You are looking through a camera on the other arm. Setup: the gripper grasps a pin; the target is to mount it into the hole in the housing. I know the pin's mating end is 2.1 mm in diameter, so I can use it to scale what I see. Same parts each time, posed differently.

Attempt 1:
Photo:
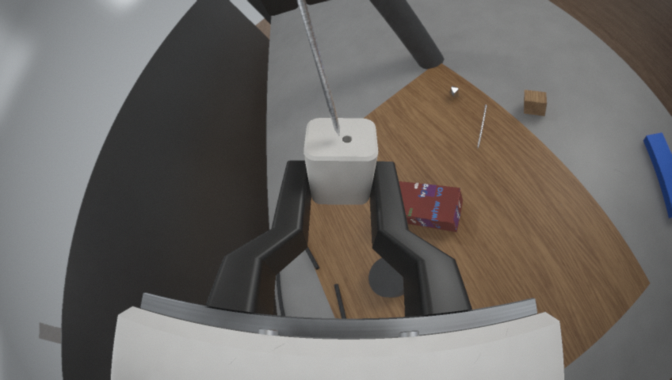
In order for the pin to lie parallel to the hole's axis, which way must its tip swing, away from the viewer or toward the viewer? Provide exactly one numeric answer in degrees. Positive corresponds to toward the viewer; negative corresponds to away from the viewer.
-13
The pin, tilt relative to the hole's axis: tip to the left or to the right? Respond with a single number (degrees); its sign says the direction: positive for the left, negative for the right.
-13
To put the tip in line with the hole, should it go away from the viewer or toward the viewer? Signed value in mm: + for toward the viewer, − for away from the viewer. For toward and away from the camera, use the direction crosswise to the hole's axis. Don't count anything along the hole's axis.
0
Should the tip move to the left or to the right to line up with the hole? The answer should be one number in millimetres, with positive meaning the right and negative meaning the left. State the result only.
3

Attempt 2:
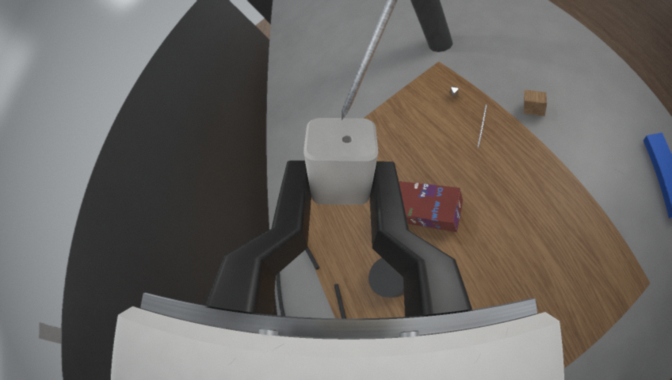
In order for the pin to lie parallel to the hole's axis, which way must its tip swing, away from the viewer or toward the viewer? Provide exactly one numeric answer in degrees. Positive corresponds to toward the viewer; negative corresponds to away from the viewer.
-7
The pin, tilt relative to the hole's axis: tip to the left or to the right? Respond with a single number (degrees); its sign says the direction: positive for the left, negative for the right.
17
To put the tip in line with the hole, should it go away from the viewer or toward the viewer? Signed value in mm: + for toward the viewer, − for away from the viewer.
-3
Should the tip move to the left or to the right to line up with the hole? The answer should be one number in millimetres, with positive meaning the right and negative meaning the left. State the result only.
2

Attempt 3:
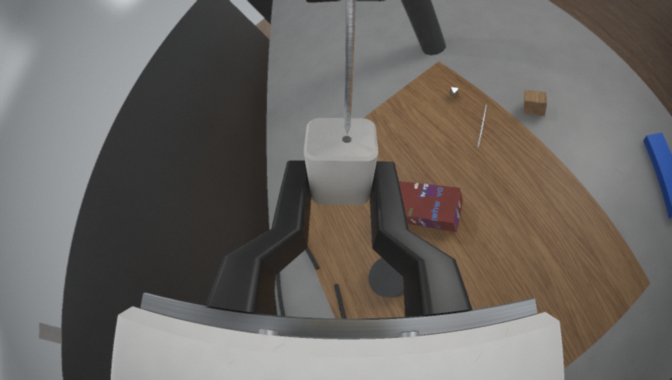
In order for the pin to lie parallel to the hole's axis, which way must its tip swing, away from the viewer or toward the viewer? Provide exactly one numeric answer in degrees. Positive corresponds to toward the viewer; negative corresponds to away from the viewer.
0
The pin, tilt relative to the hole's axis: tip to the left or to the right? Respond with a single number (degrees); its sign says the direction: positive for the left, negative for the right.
0
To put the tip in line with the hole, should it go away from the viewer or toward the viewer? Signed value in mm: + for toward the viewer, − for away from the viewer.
0
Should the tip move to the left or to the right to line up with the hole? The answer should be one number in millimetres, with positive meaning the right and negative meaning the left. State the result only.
0
